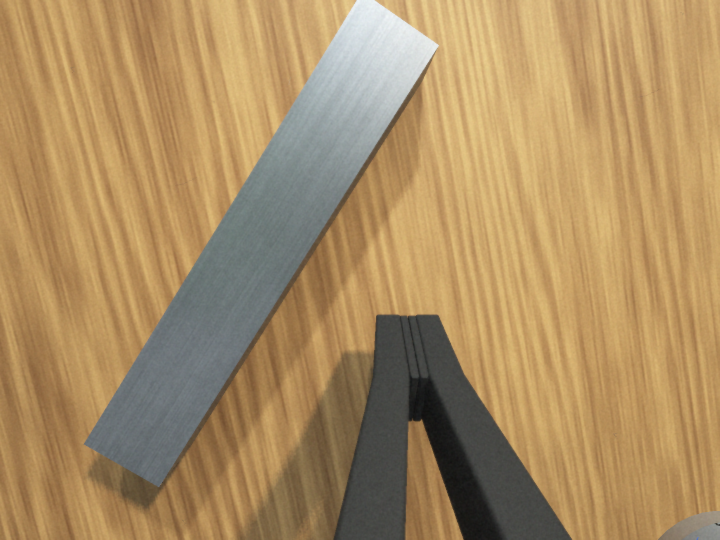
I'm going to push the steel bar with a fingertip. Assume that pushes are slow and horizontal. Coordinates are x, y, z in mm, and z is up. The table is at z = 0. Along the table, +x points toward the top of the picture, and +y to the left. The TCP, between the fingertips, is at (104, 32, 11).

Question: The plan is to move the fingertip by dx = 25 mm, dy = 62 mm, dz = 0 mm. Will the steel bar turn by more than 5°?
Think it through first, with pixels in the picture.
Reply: The push goes from (405, 337) to (196, 254).
In the picture, it goes mostly left.
The center of mass is at (265, 249).
The push's line passes below the center of mass.
Pushing left, below the center of mass, turns it clockwise.
Answer: Yes
